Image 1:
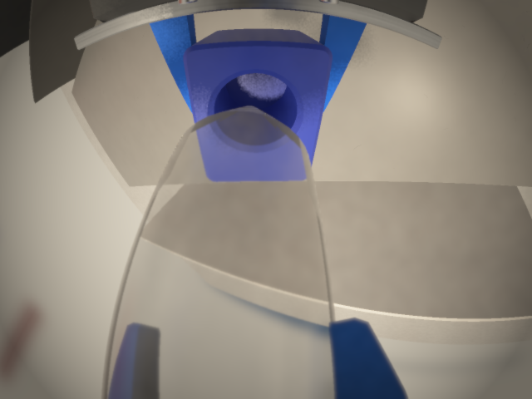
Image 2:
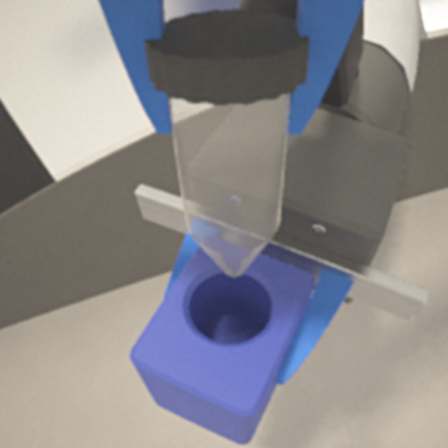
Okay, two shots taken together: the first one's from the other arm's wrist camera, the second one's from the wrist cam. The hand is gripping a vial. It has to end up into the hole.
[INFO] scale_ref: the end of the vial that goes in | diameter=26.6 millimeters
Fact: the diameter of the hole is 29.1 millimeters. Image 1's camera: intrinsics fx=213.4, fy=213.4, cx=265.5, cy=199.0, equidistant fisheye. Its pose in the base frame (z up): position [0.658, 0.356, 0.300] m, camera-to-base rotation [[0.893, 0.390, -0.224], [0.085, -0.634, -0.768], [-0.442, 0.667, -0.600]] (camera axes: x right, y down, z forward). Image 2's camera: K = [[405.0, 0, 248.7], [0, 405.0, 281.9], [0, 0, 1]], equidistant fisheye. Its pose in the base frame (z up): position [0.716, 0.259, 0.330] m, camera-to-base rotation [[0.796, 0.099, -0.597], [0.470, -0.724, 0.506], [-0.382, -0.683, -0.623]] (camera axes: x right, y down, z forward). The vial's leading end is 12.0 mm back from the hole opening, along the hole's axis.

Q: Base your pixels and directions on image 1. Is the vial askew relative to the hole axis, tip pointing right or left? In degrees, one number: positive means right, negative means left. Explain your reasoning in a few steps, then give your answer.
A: Tip at (249, 116)
50 mm back along its center line: (225, 317)
If it were straight, that would be at (243, 319)
The difference has a component of 17.2 px left
At about 7.82 px/mm, that's 17.2 / 7.82 = 2.2 mm
Its back end leans asin(2.2 / 50) = 3° that way, so its tip points right
Final answer: 3
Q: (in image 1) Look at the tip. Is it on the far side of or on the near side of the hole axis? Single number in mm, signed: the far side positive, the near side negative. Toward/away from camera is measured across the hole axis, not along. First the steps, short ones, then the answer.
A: Image 1: tip at (249, 116), hole at (255, 115)
Image 2: tip at (234, 268), hole at (230, 303)
Let g be the gap along the axis, d the offset away from image 1's camera, and s the offset to the right in image 1
s ≈ -1.8 mm
In image 1 it looks 0.4 mm out along the axis: 0.47 g + 0.88 d + 0.02 s = 0.4
In image 2 it looks 11.3 mm out along the axis: 0.51 g - 0.76 d - 0.41 s = 11.3
Solving: g = 11.9 mm, d = -5.9 mm
Final answer: -5.9
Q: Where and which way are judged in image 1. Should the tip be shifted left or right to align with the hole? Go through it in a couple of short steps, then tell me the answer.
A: Tip at (249, 116), hole at (255, 115)
Gap along the axis ≈ 12.0 mm
Pushed straight in, it lands at (250, 99)
Its miss has a component of 5.4 px left
Scale that way ≈ 3.02 px/mm
Offset = 5.4 / 3.02 = 1.8 mm
Final answer: Right
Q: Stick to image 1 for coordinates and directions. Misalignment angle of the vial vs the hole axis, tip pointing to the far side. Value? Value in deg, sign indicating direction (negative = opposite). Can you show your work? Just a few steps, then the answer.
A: If it were straight, the vial would be seen about 28° from end-on
It's seen about 27° from end-on
Its back end leans 28 - 27 = 1° to the near side, so its tip points to the far side
Final answer: 1
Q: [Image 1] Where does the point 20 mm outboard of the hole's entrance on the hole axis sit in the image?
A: (255, 150)
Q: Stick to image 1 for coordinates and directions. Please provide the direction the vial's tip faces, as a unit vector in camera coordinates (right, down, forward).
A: [0.01, -0.76, 0.65]
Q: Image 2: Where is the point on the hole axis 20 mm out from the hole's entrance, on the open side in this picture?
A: (230, 269)
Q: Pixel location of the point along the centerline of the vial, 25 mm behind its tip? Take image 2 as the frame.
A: (232, 213)
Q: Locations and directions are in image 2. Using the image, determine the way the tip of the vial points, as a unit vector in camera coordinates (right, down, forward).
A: [-0.01, 0.59, 0.81]
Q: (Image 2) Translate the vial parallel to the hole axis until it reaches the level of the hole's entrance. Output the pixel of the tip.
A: (234, 288)
